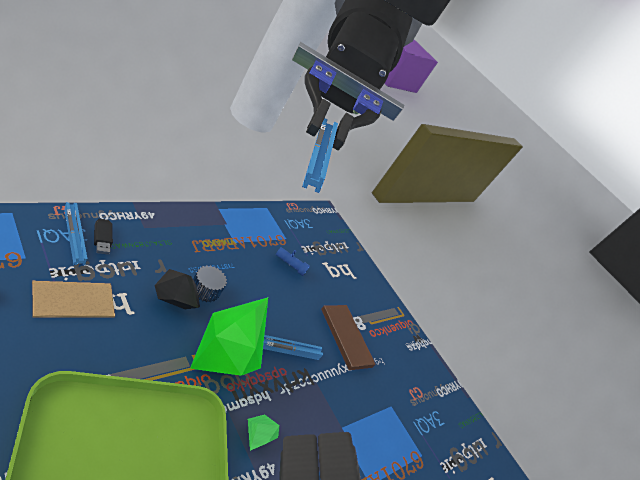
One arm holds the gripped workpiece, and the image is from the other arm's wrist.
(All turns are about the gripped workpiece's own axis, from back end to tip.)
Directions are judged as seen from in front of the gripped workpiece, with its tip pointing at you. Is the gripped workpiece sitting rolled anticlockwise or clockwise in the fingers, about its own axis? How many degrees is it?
10° anticlockwise
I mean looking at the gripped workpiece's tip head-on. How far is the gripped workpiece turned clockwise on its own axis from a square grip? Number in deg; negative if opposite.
-10
